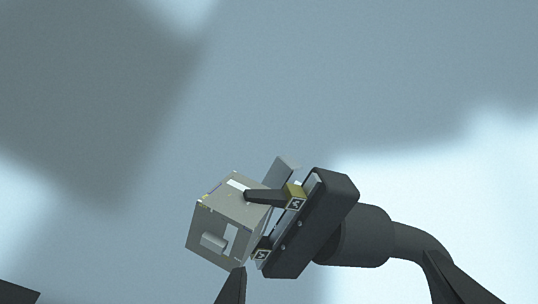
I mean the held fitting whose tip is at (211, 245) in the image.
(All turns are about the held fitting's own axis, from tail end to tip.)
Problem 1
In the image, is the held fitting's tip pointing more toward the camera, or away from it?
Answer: toward
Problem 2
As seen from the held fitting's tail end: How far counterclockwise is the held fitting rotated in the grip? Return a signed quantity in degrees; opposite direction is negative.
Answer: -9.0
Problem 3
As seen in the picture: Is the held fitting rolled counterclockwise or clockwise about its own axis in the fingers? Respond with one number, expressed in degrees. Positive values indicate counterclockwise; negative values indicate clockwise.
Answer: 9.0
